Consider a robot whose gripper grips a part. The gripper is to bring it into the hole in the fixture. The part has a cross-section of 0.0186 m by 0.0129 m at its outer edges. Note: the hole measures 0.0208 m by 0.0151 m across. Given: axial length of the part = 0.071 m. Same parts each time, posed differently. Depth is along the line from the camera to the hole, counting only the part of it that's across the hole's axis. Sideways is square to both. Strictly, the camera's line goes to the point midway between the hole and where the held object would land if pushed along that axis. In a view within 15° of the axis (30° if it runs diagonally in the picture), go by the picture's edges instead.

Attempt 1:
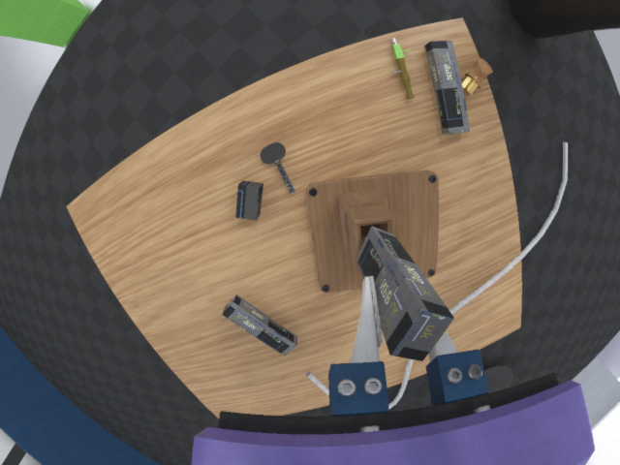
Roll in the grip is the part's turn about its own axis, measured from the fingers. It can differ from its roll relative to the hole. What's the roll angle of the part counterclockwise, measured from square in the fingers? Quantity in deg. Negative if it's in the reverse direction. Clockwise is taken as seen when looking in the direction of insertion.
-21
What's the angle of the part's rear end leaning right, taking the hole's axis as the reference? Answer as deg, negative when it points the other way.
0
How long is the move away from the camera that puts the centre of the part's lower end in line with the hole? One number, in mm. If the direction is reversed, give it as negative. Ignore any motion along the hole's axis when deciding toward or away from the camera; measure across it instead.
+2.7

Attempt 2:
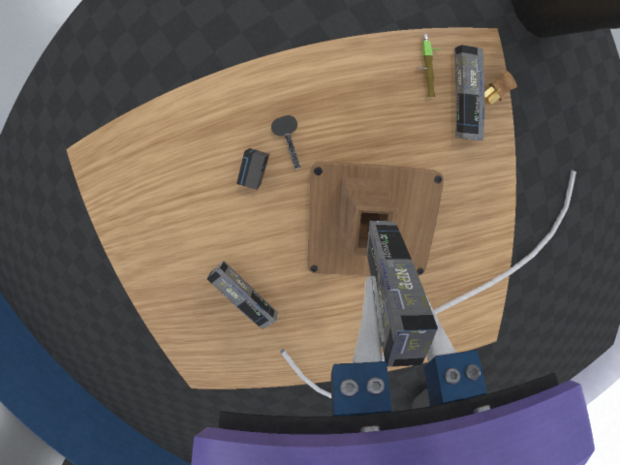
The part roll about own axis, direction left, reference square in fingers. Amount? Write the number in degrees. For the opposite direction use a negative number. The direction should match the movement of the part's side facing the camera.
0
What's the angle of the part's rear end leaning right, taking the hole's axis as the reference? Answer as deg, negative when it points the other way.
-4
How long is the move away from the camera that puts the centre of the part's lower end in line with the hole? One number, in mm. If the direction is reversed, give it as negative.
+0.8

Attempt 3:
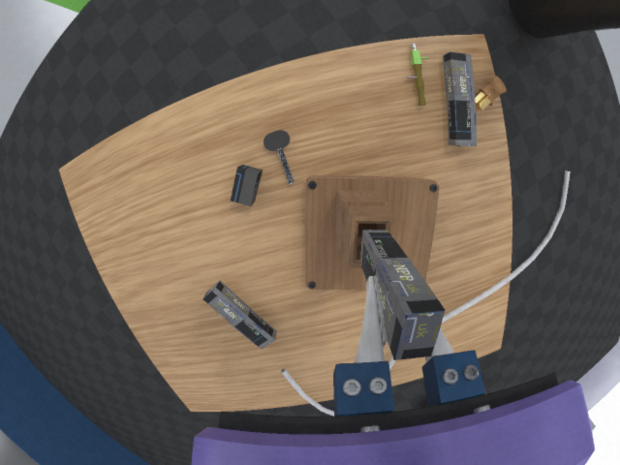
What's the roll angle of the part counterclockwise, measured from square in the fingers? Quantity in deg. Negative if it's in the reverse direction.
0
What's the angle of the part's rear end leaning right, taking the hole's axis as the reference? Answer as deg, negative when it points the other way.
0
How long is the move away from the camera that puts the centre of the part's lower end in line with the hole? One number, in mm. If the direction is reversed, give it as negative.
0.0

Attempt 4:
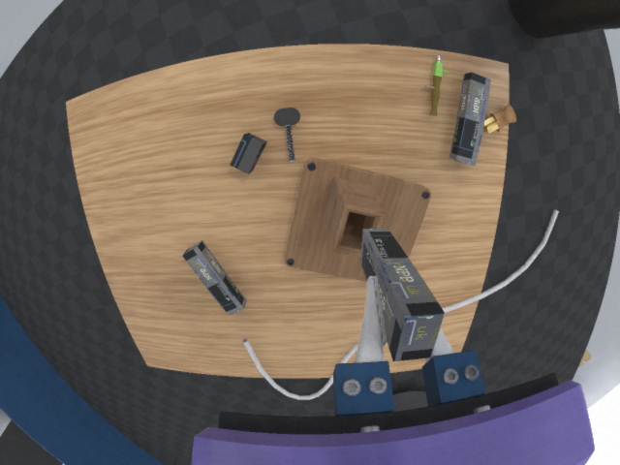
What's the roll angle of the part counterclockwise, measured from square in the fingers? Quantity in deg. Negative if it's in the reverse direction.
0
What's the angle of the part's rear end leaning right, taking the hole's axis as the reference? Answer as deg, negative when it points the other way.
+1
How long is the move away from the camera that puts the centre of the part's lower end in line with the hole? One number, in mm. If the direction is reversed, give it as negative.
-3.5

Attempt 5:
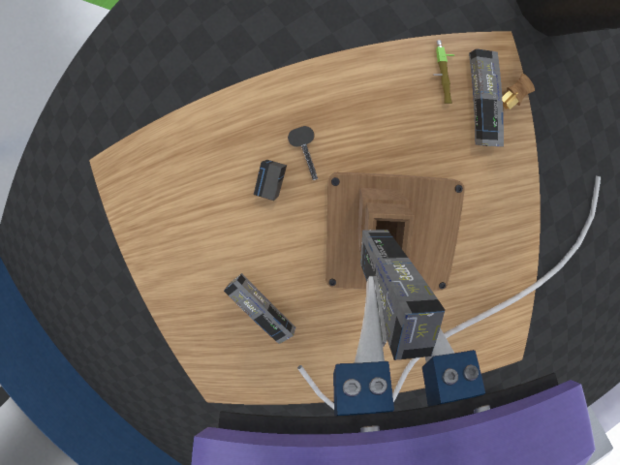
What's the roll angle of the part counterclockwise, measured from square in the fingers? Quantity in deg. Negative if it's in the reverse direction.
0
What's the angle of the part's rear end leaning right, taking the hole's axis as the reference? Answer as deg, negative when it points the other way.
+7

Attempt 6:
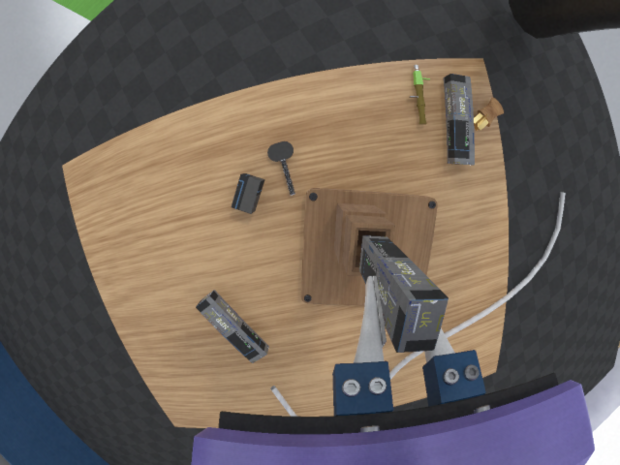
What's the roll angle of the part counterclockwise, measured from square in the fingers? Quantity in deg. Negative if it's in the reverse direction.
-3
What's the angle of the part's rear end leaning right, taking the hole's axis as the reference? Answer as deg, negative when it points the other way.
0
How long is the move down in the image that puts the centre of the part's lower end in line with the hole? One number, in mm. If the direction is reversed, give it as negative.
-0.2

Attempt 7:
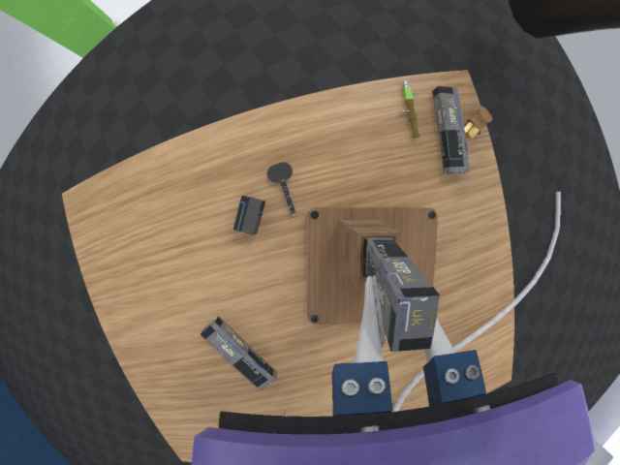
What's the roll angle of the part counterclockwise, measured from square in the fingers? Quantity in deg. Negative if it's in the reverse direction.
+2
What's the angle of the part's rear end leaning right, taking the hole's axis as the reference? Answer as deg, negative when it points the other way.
-6
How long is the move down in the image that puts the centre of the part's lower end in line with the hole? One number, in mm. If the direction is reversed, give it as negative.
+2.6
